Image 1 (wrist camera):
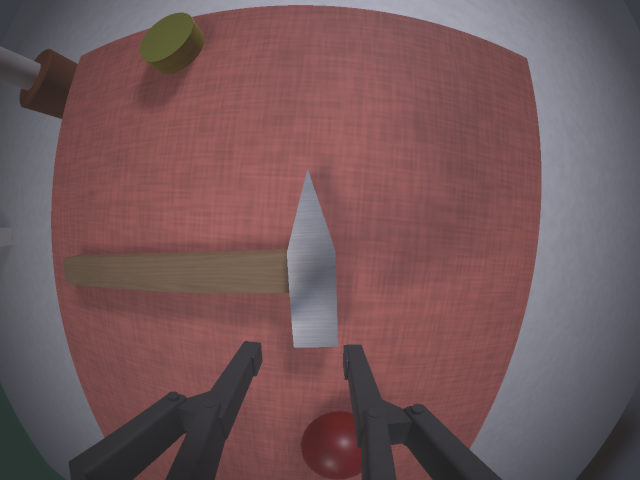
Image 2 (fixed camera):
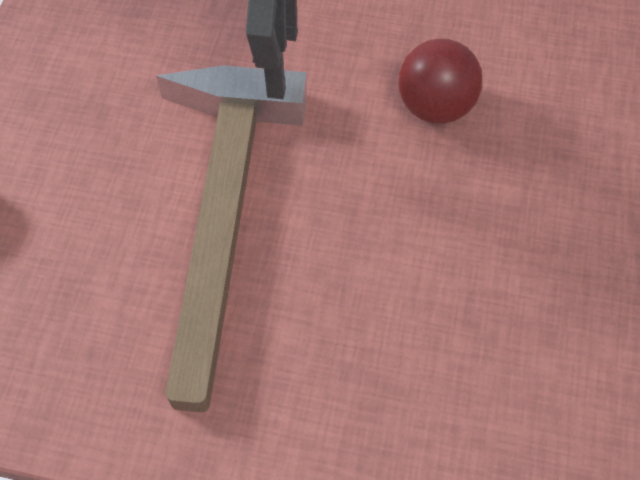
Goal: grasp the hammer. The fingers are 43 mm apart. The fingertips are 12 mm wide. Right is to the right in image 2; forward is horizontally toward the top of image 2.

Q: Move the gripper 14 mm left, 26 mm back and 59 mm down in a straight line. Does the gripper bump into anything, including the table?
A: Yes
